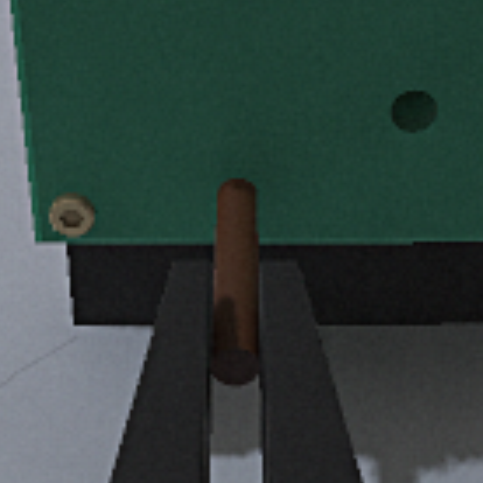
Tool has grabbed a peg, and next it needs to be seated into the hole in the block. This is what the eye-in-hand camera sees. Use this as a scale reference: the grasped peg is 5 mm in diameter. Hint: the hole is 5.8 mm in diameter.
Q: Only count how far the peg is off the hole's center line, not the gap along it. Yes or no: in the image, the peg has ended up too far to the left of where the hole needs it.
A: Yes
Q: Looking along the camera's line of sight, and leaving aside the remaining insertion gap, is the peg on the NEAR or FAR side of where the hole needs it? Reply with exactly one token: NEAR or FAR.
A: FAR
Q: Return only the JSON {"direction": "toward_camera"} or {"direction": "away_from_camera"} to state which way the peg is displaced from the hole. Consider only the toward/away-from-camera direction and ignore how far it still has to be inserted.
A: {"direction": "away_from_camera"}
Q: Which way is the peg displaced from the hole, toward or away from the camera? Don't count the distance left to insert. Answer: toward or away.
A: away
